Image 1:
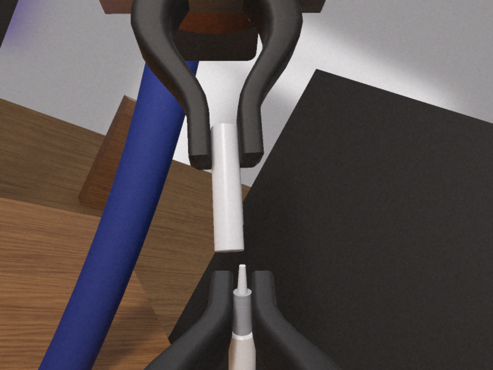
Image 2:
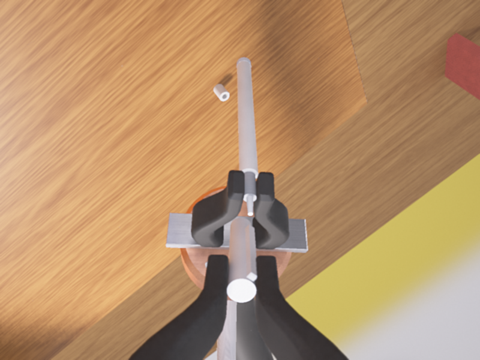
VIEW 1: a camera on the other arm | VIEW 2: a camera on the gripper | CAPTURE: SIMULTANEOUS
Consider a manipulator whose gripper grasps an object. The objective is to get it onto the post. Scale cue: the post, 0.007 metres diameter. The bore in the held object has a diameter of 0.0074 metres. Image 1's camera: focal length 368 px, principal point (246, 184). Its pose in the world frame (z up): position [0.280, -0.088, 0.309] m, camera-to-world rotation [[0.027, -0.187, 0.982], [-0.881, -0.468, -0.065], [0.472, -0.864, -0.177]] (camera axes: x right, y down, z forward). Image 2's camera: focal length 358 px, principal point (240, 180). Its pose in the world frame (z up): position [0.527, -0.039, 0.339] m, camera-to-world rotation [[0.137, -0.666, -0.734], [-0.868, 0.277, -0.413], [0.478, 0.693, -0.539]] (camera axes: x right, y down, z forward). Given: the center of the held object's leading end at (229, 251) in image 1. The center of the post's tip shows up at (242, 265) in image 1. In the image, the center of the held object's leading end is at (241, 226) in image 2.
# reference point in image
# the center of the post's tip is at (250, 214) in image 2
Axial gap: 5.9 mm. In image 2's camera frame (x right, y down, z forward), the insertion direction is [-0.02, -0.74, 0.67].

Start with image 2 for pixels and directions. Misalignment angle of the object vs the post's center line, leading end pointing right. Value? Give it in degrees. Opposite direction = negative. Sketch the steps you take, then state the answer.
Leading end at (241, 226)
30 mm back along its center line: (241, 267)
If it were straight, that would be at (242, 289)
The difference has a component of 0.0 px right
At about 2.59 px/mm, that's 0.0 / 2.59 = 0.0 mm
Its rear end leans asin(0.0 / 30) = 0° that way
Answer: 0

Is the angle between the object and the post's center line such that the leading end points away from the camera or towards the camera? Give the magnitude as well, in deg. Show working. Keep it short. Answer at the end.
If it were straight, the object would be seen about 55° from end-on
It's seen about 30° from end-on
Its rear end leans 55 - 30 = 25° towards the camera, so its leading end points away from the camera
Answer: 25° away

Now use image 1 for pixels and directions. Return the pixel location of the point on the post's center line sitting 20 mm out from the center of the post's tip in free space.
(242, 208)

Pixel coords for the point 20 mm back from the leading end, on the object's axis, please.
(226, 192)

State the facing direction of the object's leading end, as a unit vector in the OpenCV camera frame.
[0.06, 0.97, -0.24]

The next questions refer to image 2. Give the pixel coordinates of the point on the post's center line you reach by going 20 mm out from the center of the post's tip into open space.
(252, 252)

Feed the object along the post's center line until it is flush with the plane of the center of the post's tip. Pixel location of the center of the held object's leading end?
(240, 216)

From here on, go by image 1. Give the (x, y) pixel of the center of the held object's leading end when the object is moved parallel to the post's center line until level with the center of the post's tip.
(229, 268)
